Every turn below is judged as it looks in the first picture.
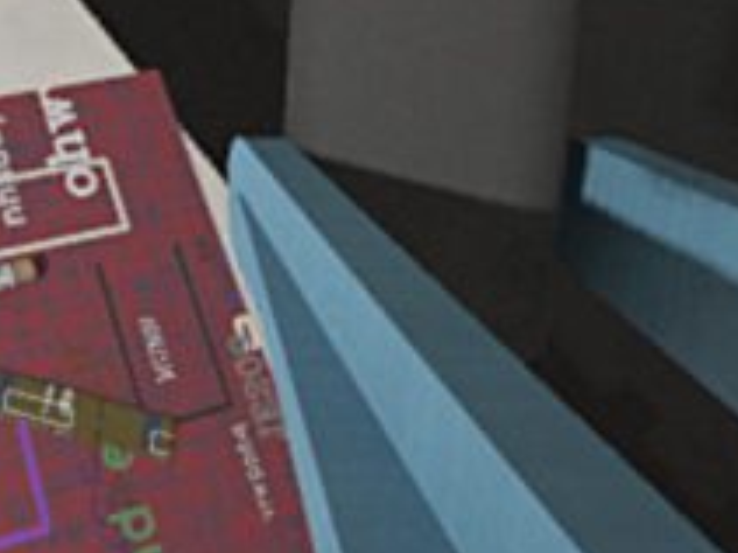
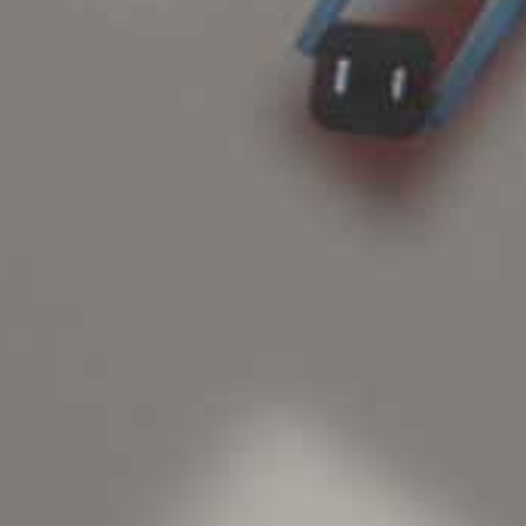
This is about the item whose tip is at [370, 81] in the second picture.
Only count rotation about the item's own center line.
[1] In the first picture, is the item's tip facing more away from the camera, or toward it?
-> away
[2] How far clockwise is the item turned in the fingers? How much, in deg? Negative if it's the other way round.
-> 24.1
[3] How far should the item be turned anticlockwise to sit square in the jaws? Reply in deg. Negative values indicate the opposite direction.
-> 24.1
